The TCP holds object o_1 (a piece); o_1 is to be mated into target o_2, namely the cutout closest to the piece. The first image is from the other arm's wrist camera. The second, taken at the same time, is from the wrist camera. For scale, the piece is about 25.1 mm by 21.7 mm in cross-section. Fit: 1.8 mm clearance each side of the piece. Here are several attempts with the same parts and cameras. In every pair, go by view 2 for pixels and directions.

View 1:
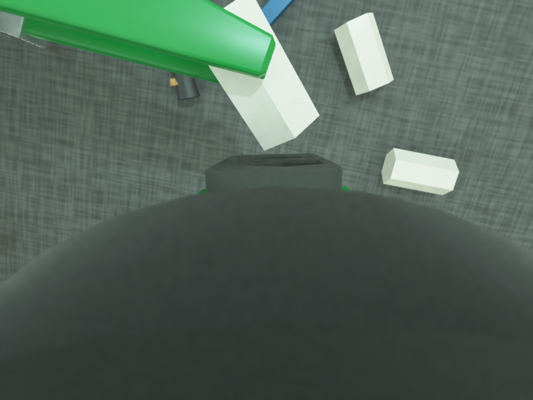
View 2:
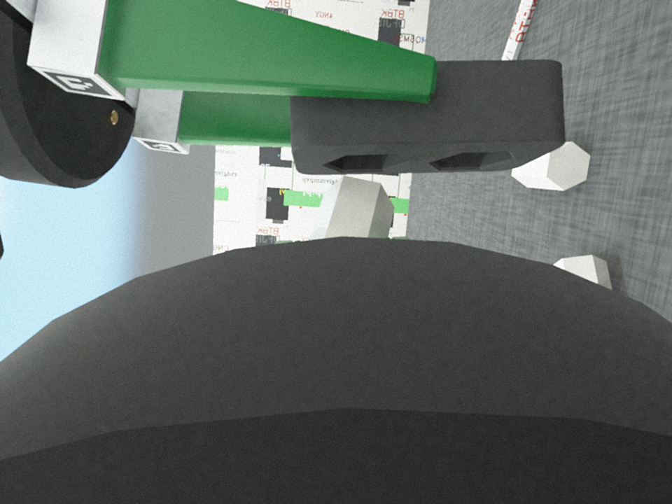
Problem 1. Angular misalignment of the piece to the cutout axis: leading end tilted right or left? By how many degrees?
Right, 13°
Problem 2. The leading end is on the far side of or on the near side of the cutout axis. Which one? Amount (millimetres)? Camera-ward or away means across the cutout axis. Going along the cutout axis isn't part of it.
Far side, 1 mm
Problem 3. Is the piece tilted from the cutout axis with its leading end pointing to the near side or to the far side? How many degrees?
Far side, 33°
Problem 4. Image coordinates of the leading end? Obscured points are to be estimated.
[359, 200]
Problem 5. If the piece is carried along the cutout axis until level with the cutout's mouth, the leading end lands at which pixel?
[358, 165]
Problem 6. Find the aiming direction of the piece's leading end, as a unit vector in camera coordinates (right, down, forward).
[0.23, -0.81, 0.53]
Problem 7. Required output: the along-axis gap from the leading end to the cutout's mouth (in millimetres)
12 mm

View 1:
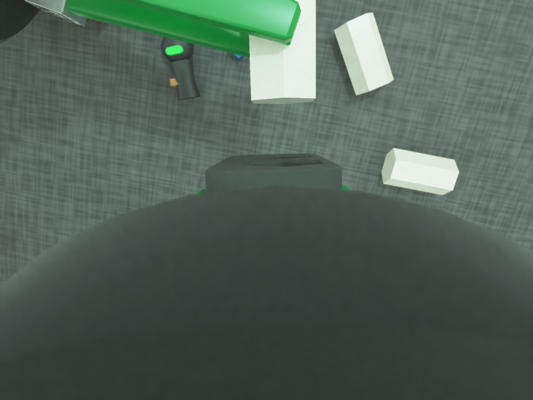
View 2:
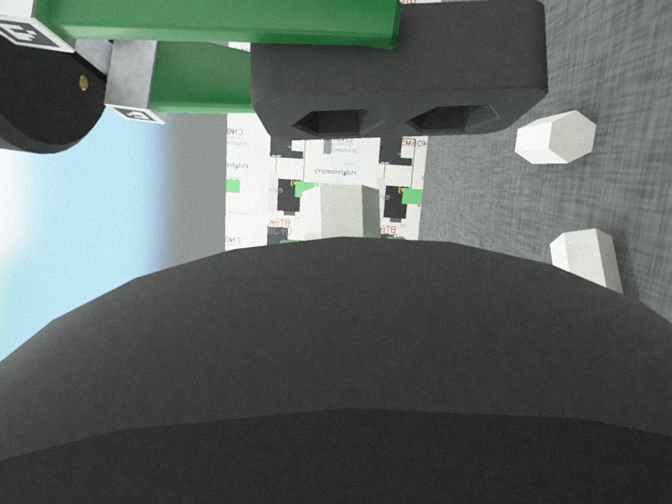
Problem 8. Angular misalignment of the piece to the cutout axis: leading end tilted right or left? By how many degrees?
0°
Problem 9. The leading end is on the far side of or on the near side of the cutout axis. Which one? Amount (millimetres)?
0 mm
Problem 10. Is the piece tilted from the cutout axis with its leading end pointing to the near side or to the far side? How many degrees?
0°
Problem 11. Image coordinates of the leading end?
[340, 190]
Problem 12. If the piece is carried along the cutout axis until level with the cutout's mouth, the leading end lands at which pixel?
[338, 124]
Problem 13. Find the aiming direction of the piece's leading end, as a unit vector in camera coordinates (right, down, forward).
[-0.03, -1.00, 0.03]
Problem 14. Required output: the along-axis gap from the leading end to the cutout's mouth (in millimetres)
22 mm

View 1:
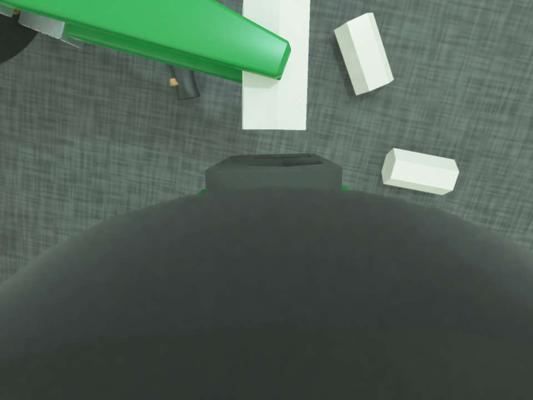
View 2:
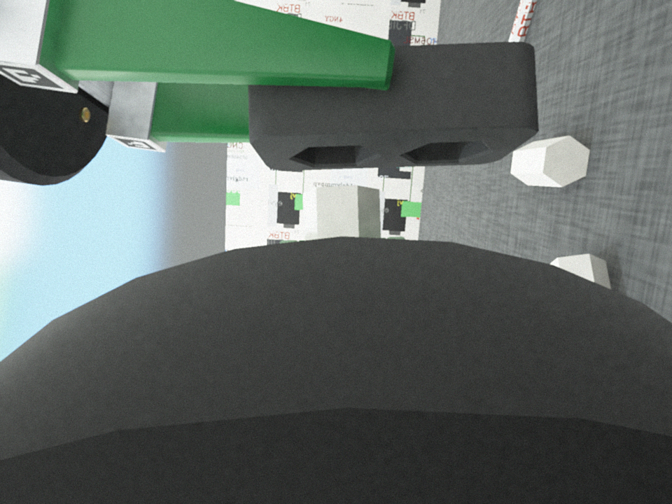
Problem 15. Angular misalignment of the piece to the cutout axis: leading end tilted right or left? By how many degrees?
0°
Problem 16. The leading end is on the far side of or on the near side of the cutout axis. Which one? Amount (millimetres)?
Near side, 4 mm
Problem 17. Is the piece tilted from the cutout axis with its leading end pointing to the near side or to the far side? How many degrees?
Near side, 2°
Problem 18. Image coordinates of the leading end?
[340, 190]
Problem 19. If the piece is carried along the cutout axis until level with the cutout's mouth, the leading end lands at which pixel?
[339, 154]
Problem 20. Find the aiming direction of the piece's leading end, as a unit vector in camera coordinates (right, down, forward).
[-0.03, -1.00, 0.00]
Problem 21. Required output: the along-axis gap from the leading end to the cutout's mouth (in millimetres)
12 mm

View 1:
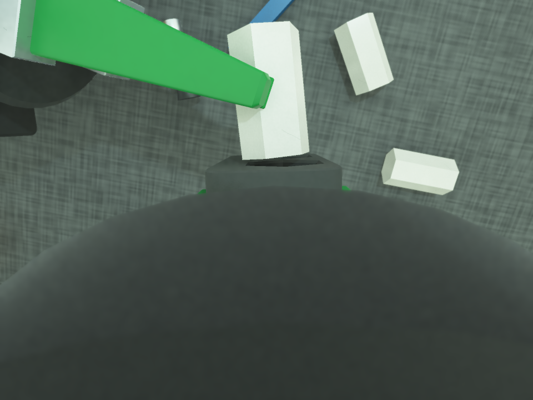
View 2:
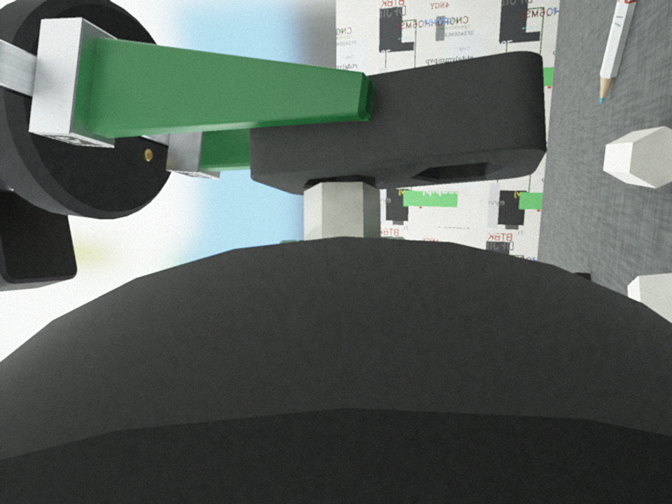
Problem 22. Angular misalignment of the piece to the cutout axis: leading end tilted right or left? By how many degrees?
Right, 1°
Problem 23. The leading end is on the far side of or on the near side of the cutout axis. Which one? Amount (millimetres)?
Near side, 2 mm
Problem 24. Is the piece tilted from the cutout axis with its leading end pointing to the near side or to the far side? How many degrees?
Far side, 5°
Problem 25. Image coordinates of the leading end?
[342, 190]
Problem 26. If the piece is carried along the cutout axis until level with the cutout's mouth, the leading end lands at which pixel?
[341, 182]
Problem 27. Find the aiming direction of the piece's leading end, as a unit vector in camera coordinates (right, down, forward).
[-0.01, -0.99, 0.11]
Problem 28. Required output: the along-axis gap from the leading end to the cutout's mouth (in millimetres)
3 mm
